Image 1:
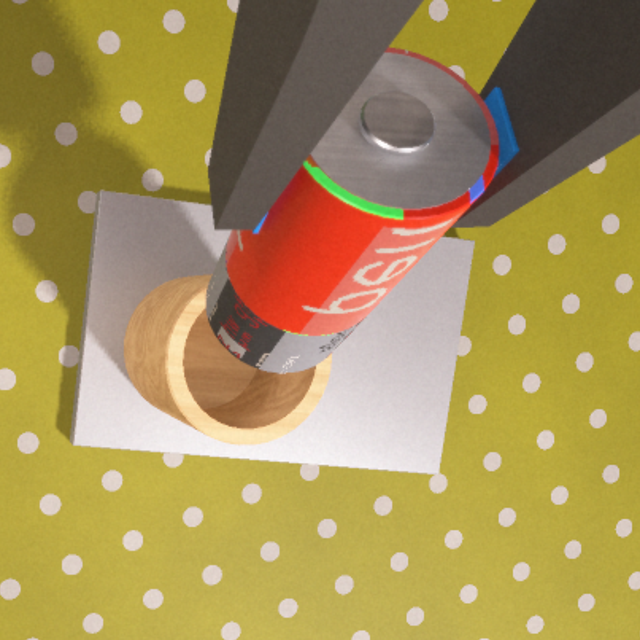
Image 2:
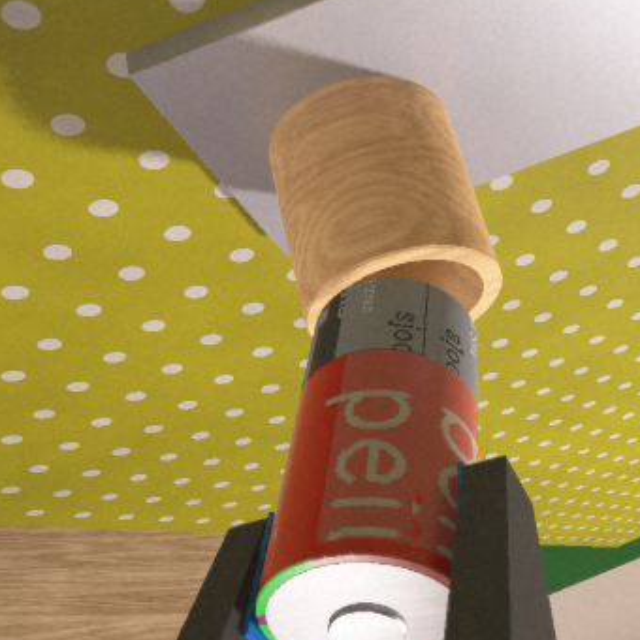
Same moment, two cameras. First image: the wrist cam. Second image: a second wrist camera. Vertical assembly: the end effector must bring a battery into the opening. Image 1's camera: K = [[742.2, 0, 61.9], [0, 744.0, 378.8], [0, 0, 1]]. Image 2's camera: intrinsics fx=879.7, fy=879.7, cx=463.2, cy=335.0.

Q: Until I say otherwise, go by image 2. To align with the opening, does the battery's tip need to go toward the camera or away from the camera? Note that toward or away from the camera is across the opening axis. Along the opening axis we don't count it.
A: Away
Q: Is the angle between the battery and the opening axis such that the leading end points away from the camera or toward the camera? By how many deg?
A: 25° away
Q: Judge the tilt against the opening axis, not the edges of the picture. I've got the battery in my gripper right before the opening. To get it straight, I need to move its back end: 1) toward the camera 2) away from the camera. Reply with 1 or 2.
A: 2
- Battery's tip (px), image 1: [274, 308]
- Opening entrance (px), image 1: [250, 359]
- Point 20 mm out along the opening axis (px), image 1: [295, 368]
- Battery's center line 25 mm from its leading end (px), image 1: [322, 236]
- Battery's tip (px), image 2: [396, 341]
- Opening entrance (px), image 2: [405, 305]
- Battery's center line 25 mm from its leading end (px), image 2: [384, 460]
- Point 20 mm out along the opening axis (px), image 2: [434, 408]
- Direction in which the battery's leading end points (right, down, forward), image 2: [0.01, -0.65, 0.76]
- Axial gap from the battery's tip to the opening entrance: 11.1 mm
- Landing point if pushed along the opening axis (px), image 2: [380, 282]
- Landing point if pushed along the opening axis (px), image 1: [251, 307]
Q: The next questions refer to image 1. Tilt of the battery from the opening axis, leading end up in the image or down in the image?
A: Down
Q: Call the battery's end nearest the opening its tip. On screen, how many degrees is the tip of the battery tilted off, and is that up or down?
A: 26°, down
